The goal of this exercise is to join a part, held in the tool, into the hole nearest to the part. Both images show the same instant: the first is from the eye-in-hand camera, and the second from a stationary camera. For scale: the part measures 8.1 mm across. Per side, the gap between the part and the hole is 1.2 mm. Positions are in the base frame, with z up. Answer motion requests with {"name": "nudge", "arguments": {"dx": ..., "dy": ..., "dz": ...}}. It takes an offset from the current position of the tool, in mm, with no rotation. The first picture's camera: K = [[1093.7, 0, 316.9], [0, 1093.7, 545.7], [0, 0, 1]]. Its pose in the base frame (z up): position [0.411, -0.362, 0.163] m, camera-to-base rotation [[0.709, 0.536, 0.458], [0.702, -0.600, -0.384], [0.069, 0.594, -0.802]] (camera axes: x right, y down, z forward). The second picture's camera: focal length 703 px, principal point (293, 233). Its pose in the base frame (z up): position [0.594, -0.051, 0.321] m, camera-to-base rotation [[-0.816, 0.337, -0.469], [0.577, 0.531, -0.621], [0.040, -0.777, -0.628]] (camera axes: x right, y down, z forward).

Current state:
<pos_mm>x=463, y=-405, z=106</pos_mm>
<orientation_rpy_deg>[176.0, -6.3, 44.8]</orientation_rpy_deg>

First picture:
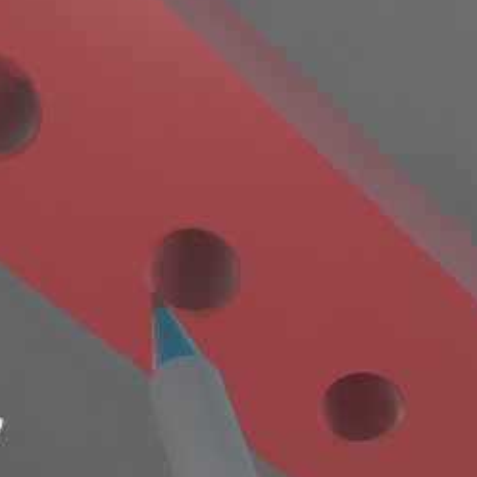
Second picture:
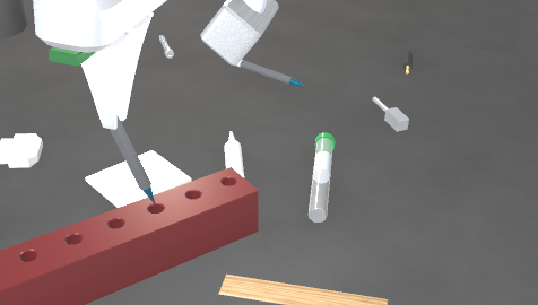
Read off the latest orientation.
[176.0, -6.3, 44.8]

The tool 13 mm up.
{"name": "nudge", "arguments": {"dx": 0, "dy": 0, "dz": 13}}
